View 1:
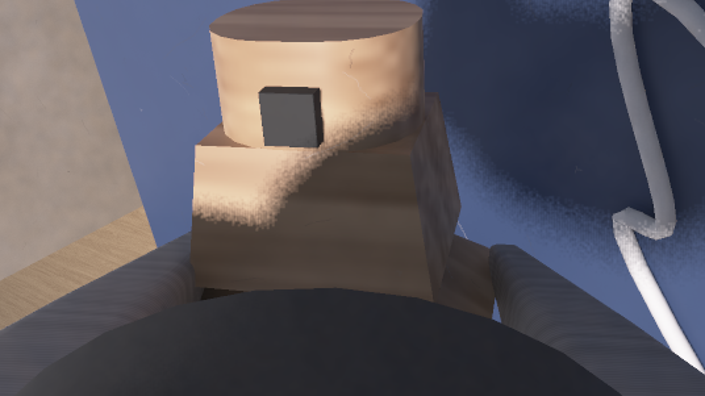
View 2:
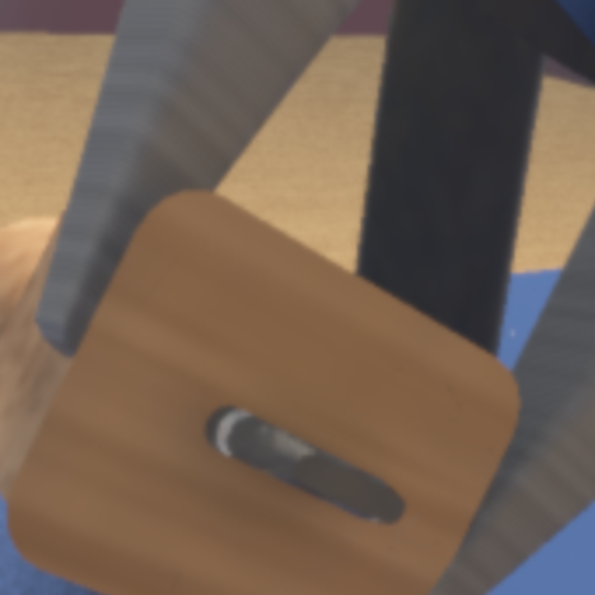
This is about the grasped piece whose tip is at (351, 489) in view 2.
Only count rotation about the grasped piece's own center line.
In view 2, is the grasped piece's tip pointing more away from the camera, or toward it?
toward
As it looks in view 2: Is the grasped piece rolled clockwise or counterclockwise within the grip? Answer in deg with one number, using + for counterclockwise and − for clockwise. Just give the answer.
12
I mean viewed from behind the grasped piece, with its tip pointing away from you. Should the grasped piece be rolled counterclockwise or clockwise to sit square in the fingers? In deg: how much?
counterclockwise, 12°
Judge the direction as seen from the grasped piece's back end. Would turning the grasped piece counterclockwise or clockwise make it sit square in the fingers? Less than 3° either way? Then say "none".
counterclockwise
